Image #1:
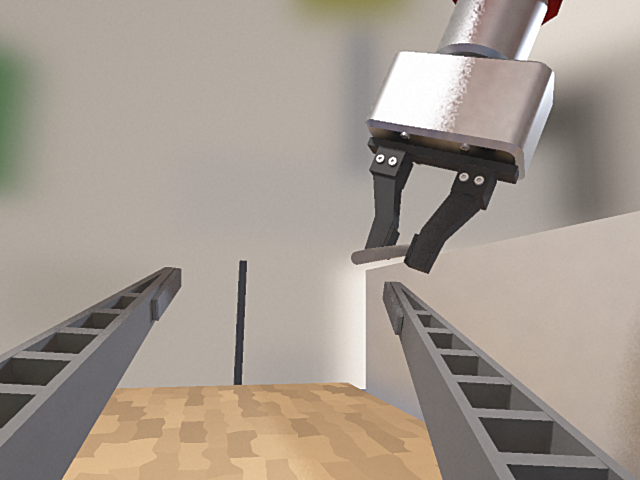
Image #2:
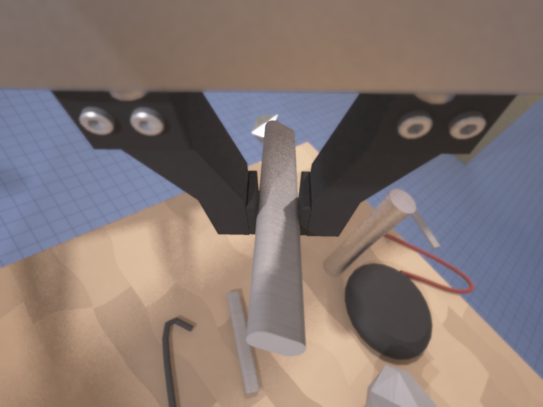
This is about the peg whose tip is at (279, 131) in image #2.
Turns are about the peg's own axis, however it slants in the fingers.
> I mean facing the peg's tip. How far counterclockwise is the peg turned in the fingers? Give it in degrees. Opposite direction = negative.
30
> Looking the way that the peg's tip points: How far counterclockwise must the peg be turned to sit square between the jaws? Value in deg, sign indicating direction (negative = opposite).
30
